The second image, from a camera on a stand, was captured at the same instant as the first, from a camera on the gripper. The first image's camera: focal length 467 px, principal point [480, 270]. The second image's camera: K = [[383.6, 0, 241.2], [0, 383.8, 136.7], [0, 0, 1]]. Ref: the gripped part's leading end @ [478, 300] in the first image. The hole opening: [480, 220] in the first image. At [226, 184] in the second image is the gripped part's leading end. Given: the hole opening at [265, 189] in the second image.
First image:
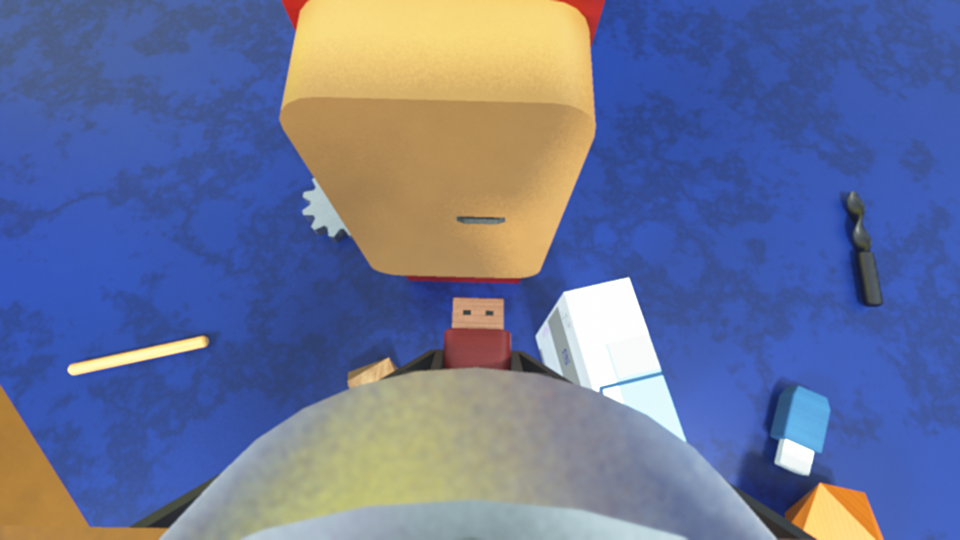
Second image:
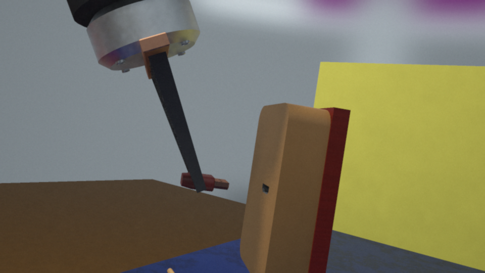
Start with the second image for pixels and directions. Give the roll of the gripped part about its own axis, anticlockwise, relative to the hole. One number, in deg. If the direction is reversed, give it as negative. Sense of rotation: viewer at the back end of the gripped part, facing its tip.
0
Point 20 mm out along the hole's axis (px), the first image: [478, 284]
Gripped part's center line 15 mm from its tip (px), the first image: [477, 353]
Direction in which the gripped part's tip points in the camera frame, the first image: [0.02, -0.94, 0.33]
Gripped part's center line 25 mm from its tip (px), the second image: [185, 179]
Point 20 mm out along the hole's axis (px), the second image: [234, 185]
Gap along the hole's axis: 24.5 mm
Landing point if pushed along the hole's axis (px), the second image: [265, 189]
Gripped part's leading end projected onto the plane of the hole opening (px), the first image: [480, 221]
